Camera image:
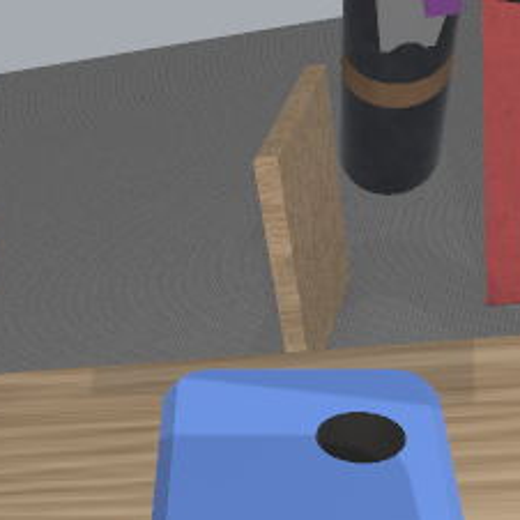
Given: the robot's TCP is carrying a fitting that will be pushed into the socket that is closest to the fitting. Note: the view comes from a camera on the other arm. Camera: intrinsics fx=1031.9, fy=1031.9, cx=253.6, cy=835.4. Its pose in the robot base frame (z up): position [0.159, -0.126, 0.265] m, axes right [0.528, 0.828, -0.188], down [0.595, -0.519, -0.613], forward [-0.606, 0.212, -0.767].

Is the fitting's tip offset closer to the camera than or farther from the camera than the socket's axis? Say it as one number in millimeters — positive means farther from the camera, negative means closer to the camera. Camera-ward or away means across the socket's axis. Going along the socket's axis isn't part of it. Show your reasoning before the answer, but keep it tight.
Tip at (389, 155), socket at (360, 436)
Gap along the axis ≈ 29.1 mm
Pushed straight in, it lands at (362, 447)
Its miss has a component of 10.7 px closer to the camera
Scale that way ≈ 5.06 px/mm
Offset = 10.7 / 5.06 = 2.1 mm
Answer: -2.1
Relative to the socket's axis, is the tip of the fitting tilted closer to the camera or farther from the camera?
Farther
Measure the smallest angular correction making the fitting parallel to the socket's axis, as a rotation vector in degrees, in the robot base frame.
[-15, -17, 4]
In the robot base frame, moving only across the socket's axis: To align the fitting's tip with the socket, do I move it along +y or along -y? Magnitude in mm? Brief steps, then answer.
Move right ≈ -0.3 mm, along [0.62, 0.76, -0.19]
Move farther from the camera ≈ 2.1 mm, along [-0.77, 0.63, 0.01]
y: -0.3 × 0.76 + 2.1 × 0.63 = 1.1 mm
Answer: 1.1 mm +y
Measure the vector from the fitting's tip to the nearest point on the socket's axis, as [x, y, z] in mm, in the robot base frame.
[-1.8, 1.1, 0.1]
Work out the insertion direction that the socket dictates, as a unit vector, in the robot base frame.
[-0.13, -0.14, -0.98]
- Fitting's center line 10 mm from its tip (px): (398, 46)
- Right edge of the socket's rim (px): (406, 439)
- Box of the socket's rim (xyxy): [315, 412, 406, 463]
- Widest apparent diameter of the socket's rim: 91 px
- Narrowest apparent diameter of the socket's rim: 51 px
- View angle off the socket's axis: 58 degrees
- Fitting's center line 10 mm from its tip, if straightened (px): (402, 18)
